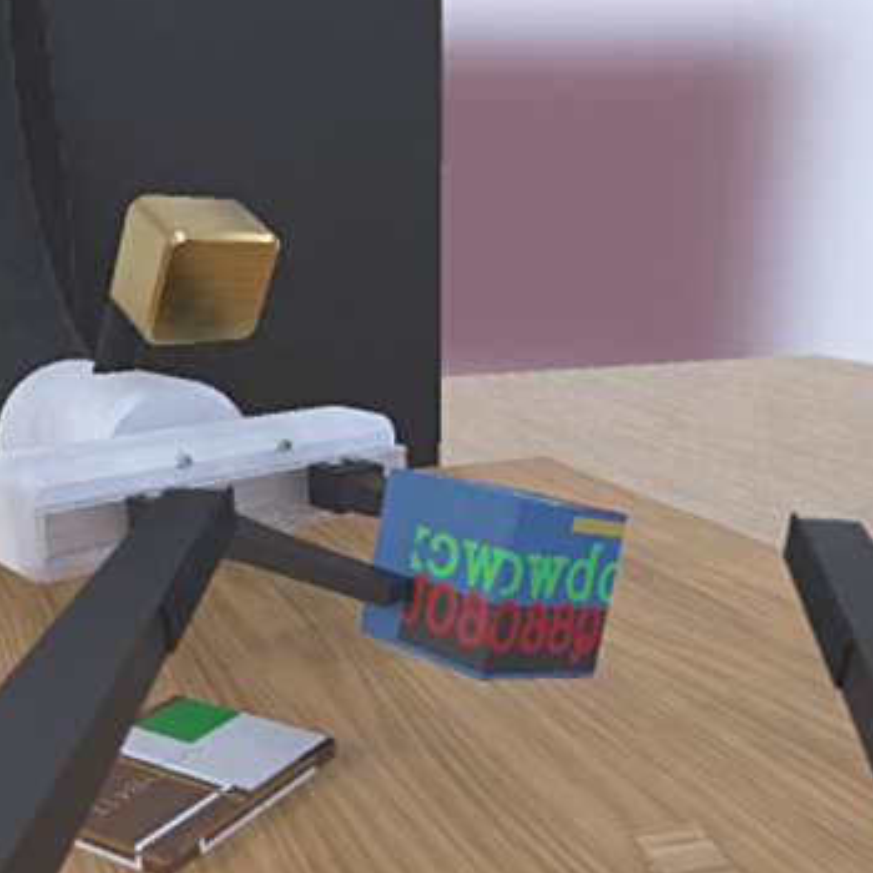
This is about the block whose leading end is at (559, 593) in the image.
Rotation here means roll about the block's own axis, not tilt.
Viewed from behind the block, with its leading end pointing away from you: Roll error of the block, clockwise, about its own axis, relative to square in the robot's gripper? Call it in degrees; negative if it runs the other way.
-15.9
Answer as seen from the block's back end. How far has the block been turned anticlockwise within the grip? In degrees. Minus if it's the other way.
+15.9
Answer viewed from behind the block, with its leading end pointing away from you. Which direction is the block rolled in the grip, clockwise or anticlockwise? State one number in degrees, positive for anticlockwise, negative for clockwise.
+15.9
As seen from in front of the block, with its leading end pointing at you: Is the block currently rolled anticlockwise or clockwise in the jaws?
Clockwise
